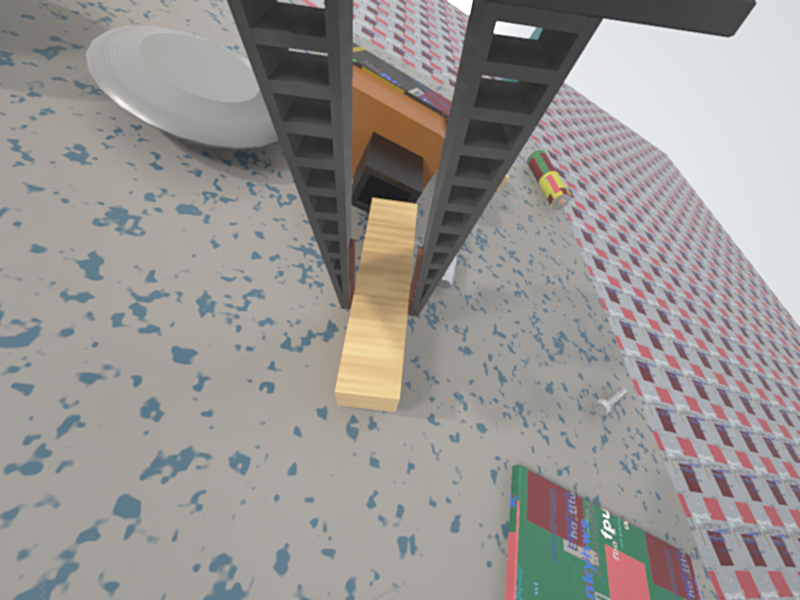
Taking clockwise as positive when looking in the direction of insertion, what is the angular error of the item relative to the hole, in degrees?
-21.2°
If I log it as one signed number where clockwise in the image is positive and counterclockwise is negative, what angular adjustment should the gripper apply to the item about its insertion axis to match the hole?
21.2°
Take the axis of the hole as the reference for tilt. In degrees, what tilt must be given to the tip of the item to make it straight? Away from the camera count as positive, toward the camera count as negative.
+4.7°
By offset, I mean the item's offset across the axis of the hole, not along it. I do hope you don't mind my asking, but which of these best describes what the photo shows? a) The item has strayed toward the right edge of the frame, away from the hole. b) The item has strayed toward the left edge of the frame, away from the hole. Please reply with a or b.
a
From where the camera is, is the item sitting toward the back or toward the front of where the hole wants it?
back
